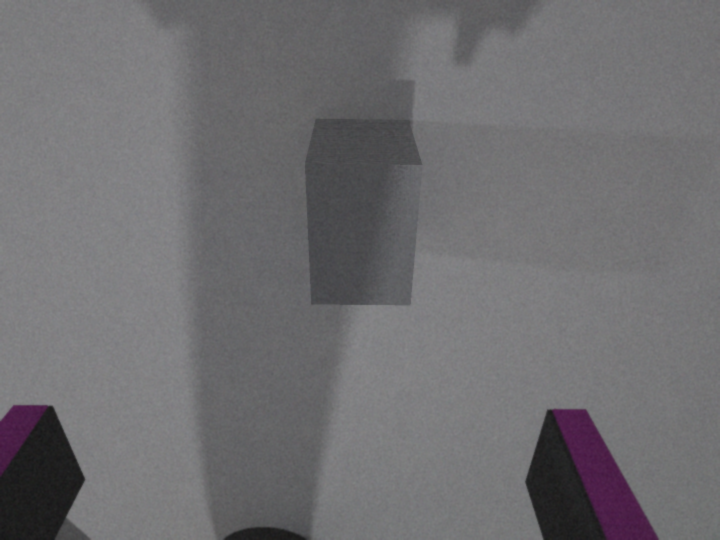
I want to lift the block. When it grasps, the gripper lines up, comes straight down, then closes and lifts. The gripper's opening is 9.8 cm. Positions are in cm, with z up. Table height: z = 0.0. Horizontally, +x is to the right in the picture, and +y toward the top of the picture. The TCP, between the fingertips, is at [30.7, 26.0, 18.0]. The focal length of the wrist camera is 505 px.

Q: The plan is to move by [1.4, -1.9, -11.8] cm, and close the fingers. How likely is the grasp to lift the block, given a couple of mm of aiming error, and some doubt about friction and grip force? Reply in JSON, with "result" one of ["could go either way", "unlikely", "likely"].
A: {"result": "could go either way"}

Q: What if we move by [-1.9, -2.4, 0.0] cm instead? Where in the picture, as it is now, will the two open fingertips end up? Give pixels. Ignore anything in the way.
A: [21, 511] and [438, 513]

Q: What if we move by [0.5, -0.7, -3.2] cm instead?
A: [155, 363] and [514, 366]

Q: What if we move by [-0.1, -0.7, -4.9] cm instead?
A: [153, 326] and [480, 329]
